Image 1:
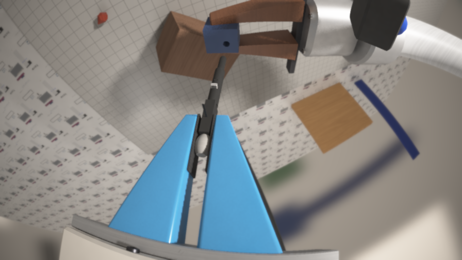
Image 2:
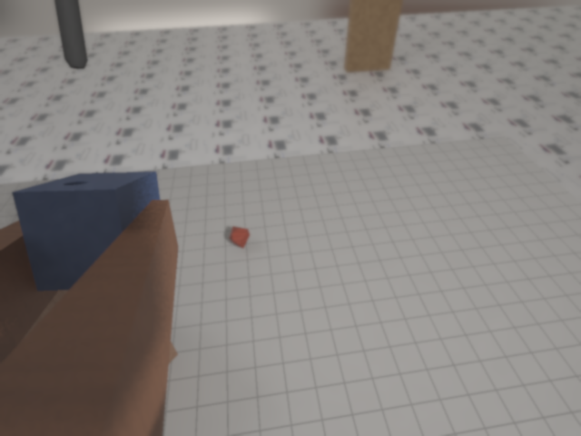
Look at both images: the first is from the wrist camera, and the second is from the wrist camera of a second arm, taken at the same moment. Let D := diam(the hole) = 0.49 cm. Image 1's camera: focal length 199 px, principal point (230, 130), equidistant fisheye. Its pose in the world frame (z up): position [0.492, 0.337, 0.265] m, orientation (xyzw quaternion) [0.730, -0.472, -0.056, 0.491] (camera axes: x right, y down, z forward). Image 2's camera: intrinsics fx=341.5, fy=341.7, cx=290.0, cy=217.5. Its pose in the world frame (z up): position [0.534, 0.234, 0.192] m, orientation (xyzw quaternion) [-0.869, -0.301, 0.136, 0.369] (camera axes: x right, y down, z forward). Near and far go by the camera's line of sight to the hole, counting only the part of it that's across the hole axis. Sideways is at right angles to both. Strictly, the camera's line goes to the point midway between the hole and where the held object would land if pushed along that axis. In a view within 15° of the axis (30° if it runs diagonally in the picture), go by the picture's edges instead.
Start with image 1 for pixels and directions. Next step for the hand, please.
Swing the gripped part's back end 2.1 degrees to the right, pivoting on its leading end. Move the gripped part 5.9 mm away from the viewer. Then guide it straight in.
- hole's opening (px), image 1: (226, 44)
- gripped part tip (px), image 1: (223, 57)
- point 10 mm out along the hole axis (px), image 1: (224, 51)
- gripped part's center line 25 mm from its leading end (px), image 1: (216, 84)
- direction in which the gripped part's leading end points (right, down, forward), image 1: [0.12, -0.84, 0.52]
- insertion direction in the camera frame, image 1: [0.08, -0.85, 0.53]
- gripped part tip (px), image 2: (77, 68)
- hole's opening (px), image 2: (76, 183)
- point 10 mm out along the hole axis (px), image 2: (67, 139)
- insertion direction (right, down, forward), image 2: [0.02, 0.96, 0.28]
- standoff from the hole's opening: 24.7 mm
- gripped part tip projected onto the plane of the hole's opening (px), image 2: (98, 183)
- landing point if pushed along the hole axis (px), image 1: (227, 37)
